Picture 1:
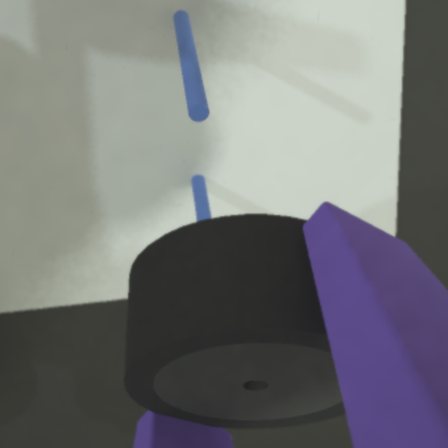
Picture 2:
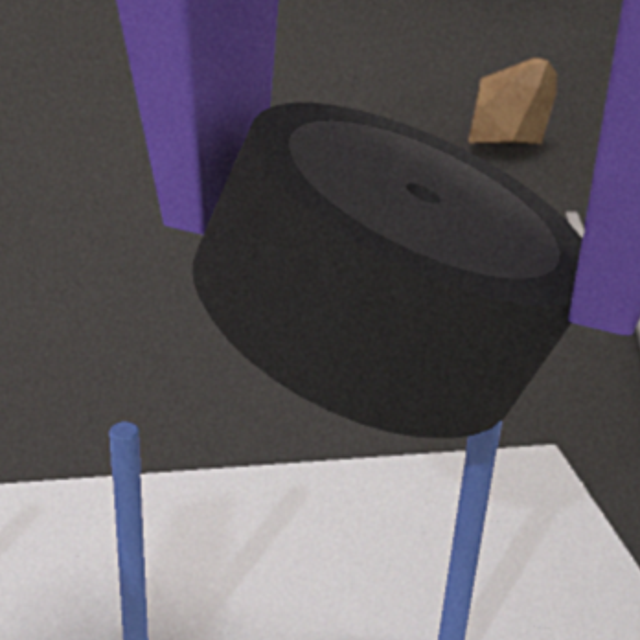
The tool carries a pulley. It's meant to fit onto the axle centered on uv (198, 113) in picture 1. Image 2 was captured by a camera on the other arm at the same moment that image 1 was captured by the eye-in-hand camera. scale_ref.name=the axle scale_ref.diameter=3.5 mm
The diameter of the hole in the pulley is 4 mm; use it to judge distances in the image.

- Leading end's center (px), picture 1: (247, 276)
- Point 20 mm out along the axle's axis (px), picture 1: (211, 180)
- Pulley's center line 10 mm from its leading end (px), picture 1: (251, 333)
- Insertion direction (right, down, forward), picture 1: [-0.04, -0.44, 0.90]
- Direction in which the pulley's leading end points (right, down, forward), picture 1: [0.01, -0.74, 0.68]
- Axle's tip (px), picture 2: (124, 429)
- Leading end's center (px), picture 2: (349, 325)
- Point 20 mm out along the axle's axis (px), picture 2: (115, 278)
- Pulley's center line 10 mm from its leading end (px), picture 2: (388, 255)
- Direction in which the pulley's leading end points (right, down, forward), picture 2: [-0.29, 0.77, 0.57]
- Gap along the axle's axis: 0.0090 m
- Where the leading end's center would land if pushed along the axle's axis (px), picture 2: (344, 389)
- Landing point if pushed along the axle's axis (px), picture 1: (239, 242)
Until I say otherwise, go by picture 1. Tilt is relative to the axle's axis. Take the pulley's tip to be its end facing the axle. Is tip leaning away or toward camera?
toward
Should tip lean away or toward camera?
away
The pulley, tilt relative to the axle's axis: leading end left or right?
Right
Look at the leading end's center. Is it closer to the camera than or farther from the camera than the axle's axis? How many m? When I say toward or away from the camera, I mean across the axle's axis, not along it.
0.0273 m farther
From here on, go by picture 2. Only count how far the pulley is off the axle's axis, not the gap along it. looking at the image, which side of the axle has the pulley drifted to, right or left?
right
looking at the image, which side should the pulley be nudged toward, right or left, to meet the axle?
left
